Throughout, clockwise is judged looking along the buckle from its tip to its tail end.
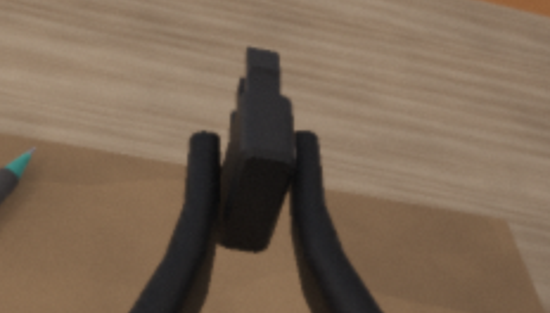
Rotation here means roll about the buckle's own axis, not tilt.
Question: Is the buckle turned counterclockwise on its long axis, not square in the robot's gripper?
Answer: Yes
